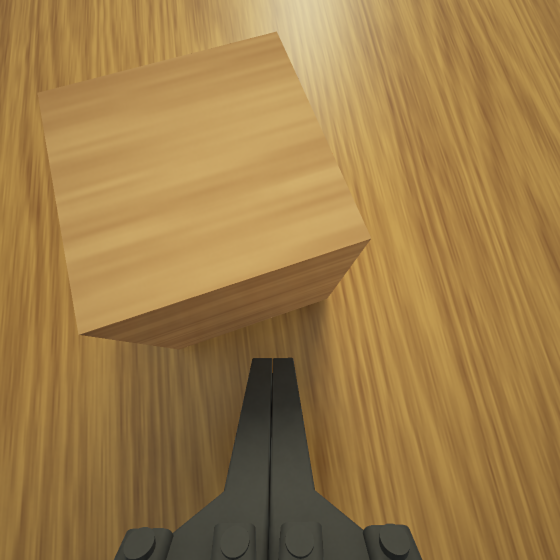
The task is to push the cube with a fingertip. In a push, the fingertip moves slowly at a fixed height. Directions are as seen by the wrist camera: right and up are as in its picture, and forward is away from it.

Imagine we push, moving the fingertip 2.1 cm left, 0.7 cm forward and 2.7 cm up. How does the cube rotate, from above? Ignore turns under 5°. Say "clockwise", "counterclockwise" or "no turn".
clockwise
